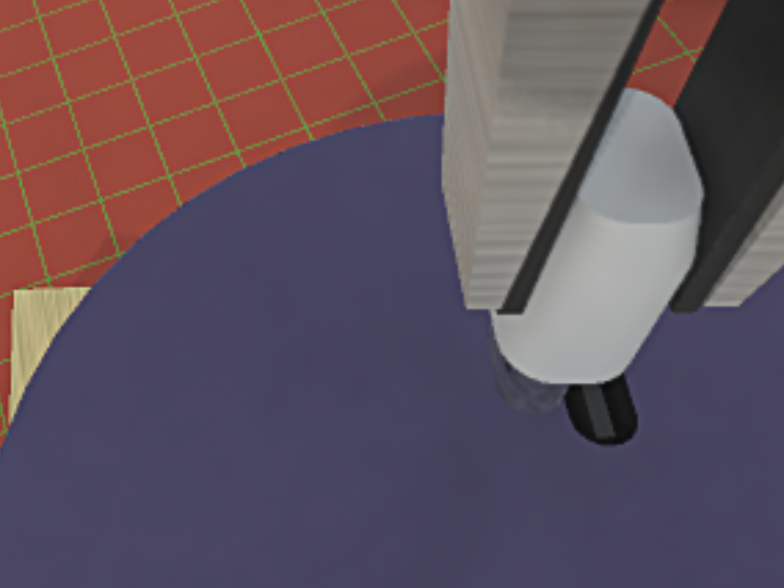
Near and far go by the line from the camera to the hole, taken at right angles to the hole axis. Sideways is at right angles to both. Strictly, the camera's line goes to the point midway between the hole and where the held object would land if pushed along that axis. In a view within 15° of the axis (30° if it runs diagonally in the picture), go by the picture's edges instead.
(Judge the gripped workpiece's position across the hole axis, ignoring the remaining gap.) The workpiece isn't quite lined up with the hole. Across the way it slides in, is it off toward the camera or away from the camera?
toward
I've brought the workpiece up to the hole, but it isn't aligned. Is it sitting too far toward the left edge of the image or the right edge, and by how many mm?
The left edge, 8.0 mm
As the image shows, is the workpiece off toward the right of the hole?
No
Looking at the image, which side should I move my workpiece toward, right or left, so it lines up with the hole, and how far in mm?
Right, 8.0 mm
